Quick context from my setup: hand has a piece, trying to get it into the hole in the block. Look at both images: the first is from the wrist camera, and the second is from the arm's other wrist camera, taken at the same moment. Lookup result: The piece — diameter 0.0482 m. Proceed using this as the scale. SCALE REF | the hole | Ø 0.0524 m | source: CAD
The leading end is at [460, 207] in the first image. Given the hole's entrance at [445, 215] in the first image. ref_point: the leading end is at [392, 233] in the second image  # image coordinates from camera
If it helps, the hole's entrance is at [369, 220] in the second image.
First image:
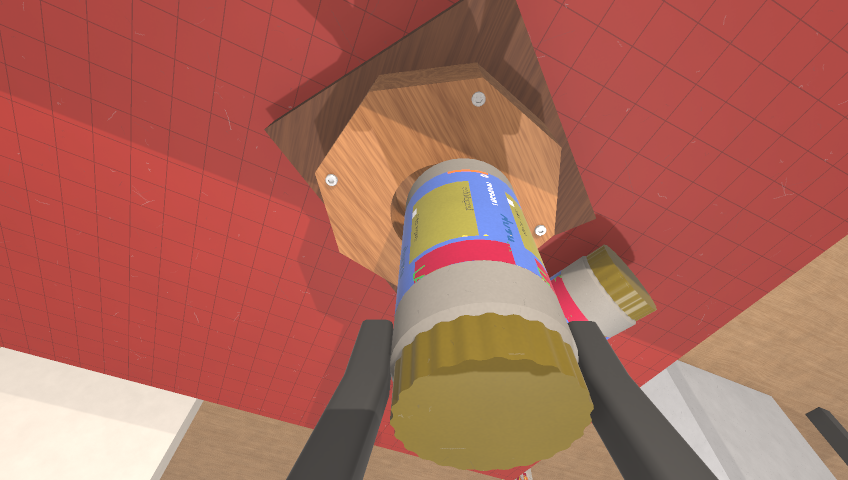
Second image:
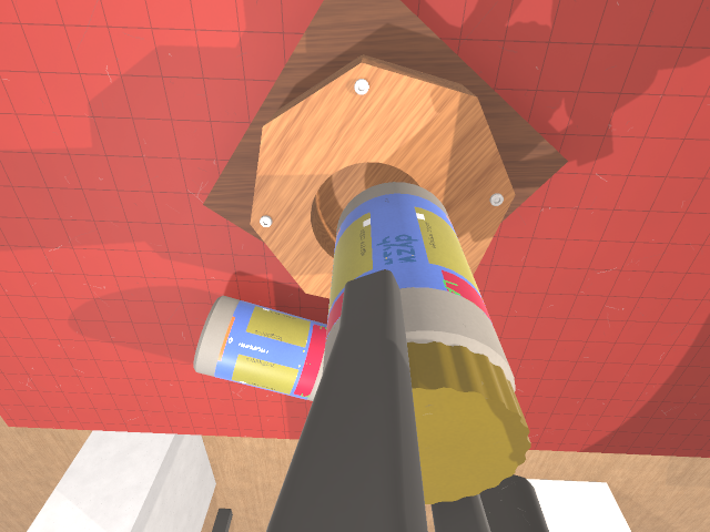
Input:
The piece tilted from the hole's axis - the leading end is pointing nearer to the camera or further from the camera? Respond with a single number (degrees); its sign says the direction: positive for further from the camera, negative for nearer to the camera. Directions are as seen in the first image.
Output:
0
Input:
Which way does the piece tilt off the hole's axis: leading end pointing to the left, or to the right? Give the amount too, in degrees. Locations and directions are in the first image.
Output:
1° left
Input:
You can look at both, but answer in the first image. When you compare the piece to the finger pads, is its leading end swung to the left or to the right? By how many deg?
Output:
0°
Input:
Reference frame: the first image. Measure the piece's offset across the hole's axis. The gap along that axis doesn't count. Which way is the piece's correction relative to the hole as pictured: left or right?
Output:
Left
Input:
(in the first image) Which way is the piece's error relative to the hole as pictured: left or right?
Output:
Right
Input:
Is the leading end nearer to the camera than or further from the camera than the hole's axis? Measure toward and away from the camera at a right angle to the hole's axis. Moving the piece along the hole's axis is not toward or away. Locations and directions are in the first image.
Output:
nearer
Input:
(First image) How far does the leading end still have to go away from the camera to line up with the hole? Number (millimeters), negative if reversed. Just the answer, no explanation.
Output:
7.6
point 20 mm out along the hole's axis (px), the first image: [446, 239]
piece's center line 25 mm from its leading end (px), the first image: [464, 239]
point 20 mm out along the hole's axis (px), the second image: [369, 242]
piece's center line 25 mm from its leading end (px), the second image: [397, 266]
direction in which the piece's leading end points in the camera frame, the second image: [0.01, -0.56, 0.83]
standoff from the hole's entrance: 7.3 mm
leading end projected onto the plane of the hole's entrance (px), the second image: [392, 225]
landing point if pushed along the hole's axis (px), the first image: [459, 199]
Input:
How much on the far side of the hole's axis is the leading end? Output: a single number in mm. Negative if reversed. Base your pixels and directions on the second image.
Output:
3.2
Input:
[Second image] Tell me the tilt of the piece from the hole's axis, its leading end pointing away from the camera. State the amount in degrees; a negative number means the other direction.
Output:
-1
